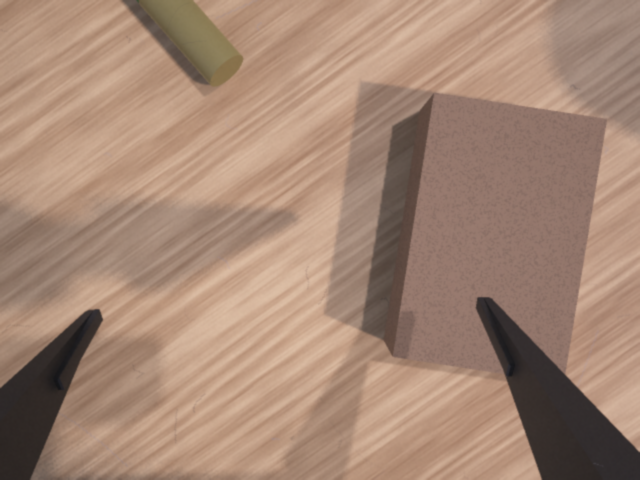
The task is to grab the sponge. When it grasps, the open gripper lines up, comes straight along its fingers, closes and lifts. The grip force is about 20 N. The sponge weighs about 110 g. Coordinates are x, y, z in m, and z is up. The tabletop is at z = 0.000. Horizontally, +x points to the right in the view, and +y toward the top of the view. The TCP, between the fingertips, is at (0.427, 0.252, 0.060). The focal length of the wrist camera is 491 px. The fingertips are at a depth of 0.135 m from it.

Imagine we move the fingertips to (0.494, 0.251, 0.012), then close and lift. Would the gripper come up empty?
No.

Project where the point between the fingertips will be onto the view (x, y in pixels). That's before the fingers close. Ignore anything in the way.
(478, 290)
